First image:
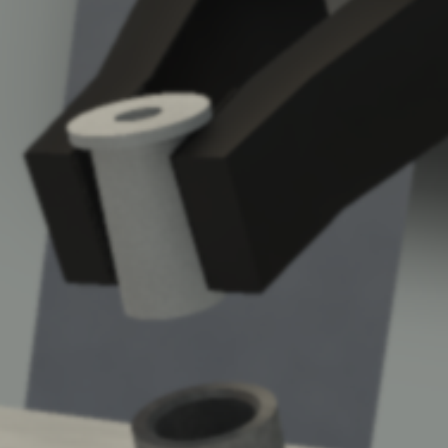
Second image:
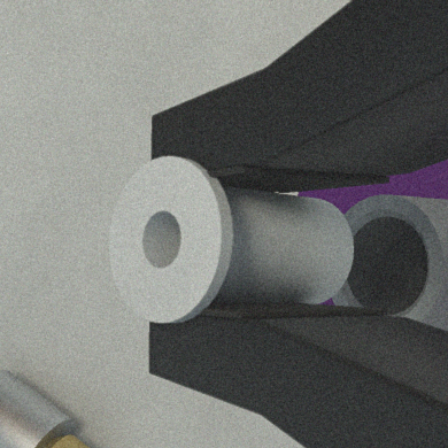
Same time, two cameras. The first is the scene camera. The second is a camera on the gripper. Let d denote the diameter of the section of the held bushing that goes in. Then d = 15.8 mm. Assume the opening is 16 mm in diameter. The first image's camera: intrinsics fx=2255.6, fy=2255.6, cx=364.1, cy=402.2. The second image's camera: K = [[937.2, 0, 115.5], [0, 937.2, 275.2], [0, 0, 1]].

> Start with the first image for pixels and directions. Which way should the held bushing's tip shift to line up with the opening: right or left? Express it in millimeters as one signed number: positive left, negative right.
-0.9
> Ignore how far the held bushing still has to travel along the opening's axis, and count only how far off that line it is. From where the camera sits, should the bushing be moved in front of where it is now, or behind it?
in front
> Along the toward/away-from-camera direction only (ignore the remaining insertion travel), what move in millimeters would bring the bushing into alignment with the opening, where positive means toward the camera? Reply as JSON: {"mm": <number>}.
{"mm": 2.2}
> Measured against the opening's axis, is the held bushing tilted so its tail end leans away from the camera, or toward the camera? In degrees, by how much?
away, 3°
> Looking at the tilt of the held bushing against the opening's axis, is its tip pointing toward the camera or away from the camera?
toward
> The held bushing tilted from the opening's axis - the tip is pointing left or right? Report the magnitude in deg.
0°
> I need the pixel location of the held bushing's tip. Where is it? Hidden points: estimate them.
(175, 300)
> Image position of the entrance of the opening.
(203, 414)
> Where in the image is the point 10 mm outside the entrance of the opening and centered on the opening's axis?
(192, 355)
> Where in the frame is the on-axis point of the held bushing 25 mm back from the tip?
(144, 143)
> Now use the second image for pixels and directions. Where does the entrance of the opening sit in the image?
(381, 265)
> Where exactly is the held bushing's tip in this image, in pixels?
(309, 251)
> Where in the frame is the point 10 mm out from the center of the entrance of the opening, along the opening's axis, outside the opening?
(340, 265)
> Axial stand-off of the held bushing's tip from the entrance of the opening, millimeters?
18.5 mm
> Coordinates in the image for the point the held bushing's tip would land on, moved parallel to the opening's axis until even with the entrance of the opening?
(387, 253)
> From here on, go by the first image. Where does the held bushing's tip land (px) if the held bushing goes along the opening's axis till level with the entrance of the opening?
(197, 409)
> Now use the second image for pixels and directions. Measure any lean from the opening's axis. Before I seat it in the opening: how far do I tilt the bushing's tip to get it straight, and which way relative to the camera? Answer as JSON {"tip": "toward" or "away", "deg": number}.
{"tip": "toward", "deg": 2}
